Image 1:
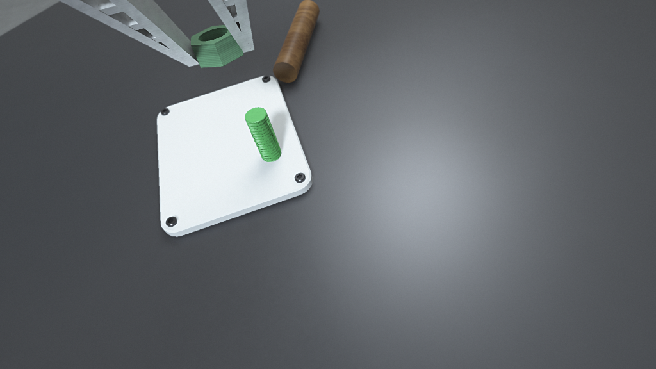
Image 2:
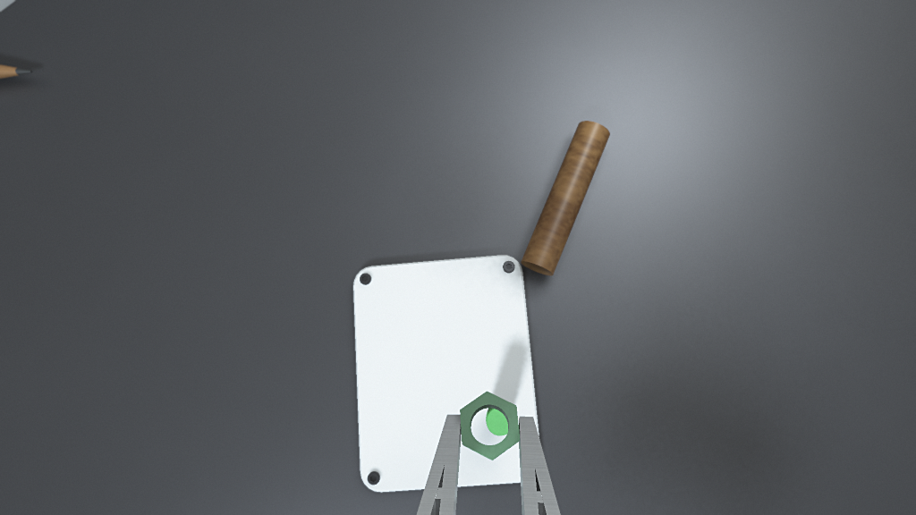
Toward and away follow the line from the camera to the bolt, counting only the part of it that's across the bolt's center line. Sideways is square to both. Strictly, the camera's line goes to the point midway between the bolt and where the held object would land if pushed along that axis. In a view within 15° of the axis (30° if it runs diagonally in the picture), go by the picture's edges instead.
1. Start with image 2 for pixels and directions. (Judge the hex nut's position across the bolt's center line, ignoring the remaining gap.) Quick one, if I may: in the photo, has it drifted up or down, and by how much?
Up, 0.9 mm
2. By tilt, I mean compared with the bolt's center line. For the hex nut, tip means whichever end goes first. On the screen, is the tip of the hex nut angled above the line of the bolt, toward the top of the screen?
No
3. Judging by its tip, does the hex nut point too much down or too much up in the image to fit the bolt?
down
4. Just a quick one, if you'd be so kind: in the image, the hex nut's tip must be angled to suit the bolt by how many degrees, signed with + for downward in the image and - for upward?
-10.1°
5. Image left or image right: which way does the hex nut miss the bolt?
Image left
